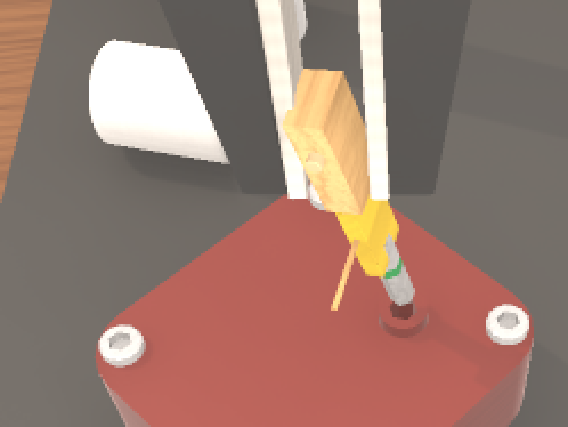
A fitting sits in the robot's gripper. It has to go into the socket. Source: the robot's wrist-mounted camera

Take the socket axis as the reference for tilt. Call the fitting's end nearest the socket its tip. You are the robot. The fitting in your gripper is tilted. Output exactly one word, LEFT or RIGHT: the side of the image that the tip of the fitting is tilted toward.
RIGHT
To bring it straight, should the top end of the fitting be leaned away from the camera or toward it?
Lean it 7.7 degrees away from the camera.
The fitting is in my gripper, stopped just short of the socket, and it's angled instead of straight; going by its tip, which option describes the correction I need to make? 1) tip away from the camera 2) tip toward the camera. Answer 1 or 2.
2
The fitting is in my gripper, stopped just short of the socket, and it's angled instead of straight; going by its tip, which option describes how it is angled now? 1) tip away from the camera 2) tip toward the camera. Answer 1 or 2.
1
